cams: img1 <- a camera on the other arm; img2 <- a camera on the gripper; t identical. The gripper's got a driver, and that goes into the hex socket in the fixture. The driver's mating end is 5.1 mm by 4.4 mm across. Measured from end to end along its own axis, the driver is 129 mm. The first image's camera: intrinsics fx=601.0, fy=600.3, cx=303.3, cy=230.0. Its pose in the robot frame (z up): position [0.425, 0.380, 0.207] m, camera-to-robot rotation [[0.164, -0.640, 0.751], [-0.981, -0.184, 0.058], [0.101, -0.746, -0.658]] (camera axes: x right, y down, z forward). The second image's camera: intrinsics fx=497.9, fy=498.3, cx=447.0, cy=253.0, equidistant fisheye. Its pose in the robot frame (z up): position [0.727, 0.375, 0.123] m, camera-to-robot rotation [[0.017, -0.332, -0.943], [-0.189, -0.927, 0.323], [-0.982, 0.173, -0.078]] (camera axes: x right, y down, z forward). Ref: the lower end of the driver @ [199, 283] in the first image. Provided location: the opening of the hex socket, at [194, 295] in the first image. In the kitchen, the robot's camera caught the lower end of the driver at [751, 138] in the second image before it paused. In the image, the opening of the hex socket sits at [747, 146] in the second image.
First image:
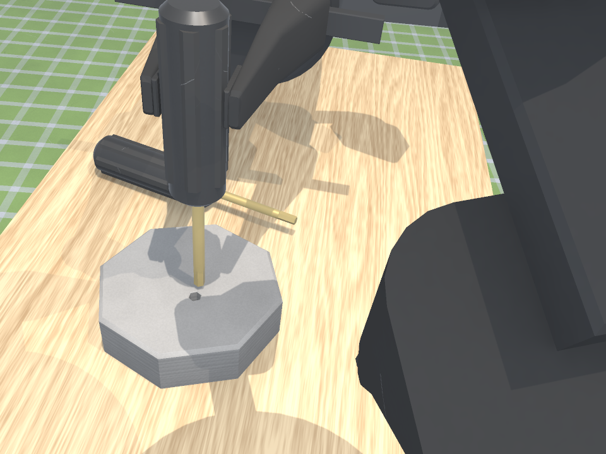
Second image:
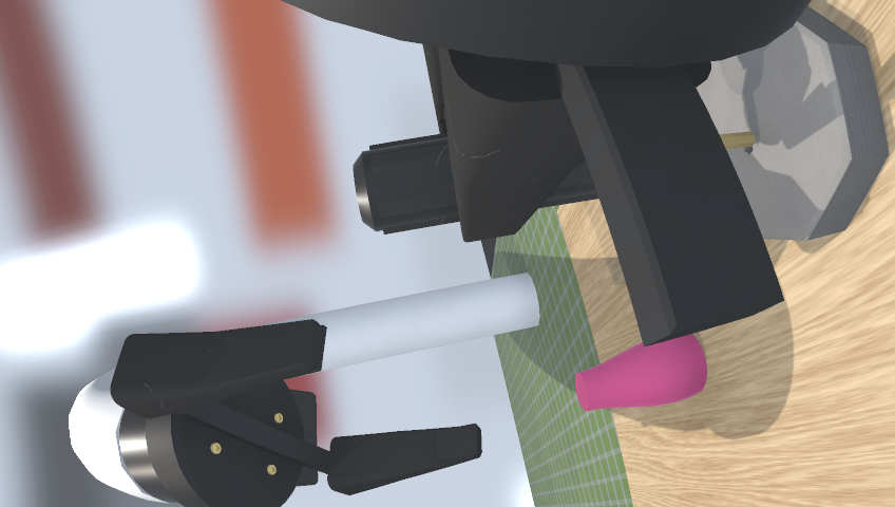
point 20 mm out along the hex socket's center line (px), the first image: [194, 264]
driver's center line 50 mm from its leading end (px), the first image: [197, 197]
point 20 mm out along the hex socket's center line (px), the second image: [703, 151]
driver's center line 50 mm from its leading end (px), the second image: [626, 152]
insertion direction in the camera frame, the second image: [0.98, -0.17, 0.08]
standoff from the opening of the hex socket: 2.2 mm
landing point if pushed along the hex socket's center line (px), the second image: [756, 138]
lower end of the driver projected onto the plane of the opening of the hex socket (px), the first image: [199, 286]

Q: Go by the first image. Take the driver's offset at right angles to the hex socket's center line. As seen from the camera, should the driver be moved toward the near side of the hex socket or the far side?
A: near

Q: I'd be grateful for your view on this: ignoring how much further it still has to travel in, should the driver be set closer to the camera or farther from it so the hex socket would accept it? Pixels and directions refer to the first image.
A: closer

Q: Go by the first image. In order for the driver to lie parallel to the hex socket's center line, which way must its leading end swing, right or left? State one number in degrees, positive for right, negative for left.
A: 0.0

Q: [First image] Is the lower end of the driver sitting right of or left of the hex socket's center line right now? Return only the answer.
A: right

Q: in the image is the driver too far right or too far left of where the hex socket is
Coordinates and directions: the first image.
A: too far right

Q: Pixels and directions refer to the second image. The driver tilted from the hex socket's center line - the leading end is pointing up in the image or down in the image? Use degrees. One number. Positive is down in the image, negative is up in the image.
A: 0.0

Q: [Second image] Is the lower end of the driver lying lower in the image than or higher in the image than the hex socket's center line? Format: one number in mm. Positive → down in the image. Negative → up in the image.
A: -2.4

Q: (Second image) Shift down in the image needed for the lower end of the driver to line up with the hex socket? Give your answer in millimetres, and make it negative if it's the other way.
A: 2.4
